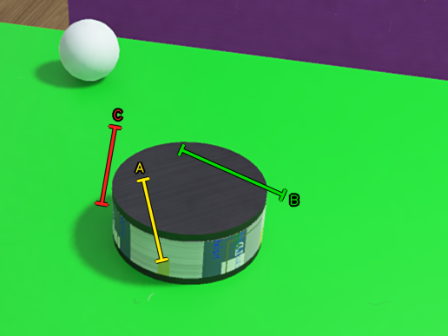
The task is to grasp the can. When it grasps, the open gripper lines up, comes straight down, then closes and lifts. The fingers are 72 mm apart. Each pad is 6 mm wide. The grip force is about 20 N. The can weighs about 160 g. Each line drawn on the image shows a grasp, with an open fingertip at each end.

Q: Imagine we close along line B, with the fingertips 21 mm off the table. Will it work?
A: No.
